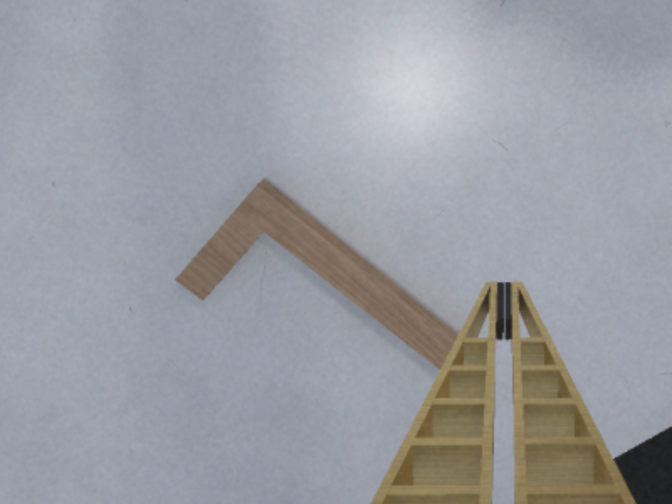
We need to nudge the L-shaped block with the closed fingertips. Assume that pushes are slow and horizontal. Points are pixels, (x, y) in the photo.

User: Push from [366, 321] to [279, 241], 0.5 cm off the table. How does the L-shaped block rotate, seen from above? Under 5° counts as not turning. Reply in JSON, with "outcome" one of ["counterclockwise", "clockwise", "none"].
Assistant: {"outcome": "none"}
